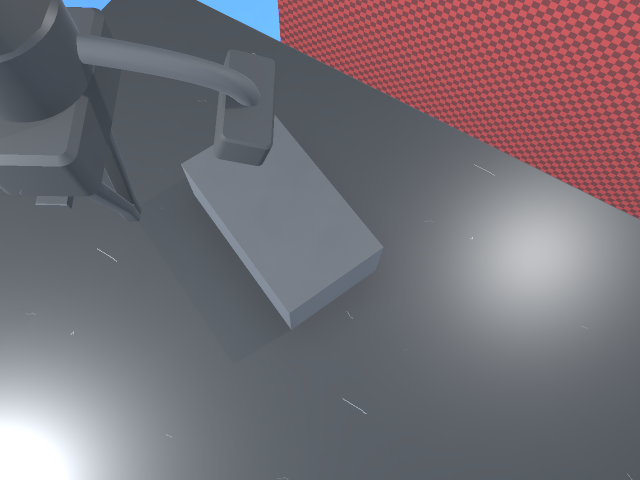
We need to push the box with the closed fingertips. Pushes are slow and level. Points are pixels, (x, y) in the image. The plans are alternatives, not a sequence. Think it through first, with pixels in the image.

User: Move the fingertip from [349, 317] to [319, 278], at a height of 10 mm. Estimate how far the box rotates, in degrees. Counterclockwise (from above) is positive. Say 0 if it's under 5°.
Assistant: Center of mass: [281, 218]
Looking along the push, its line passes 1 mm left of the center of mass.
That leaves almost no lever to turn it.
Answer: 0

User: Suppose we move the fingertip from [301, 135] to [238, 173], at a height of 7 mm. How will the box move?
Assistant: Center of mass: [281, 218]
Looking along the push, its line passes 77 mm right of the center of mass.
Pushing on the right turns it counterclockwise.
Answer: It slides, and turns counterclockwise by about 30° (seen from above).

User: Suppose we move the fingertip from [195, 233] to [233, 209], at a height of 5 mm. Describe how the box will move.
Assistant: Center of mass: [281, 218]
Looking along the push, its line passes 48 mm left of the center of mass.
Pushing on the left turns it clockwise.
Answer: It slides, and turns clockwise by about 15° (seen from above).

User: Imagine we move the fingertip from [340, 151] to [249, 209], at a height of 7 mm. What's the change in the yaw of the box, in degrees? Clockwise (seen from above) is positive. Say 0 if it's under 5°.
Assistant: Center of mass: [281, 218]
Looking along the push, its line passes 37 mm right of the center of mass.
Pushing on the right turns it counterclockwise.
Answer: -34

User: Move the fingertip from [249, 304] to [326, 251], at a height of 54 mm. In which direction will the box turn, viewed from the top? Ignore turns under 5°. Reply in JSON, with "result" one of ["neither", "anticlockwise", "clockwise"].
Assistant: Center of mass: [281, 218]
Looking along the push, its line passes 59 mm right of the center of mass.
Pushing on the right turns it counterclockwise.
Answer: {"result": "anticlockwise"}

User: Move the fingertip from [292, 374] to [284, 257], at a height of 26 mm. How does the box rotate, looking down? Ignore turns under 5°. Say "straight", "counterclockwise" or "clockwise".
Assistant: Center of mass: [281, 218]
Looking along the push, its line passes 1 mm right of the center of mass.
That leaves almost no lever to turn it.
Answer: straight

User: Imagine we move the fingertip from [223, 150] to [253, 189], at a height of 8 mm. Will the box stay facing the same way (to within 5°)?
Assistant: Center of mass: [281, 218]
Looking along the push, its line passes 1 mm left of the center of mass.
That leaves almost no lever to turn it.
Answer: Yes.
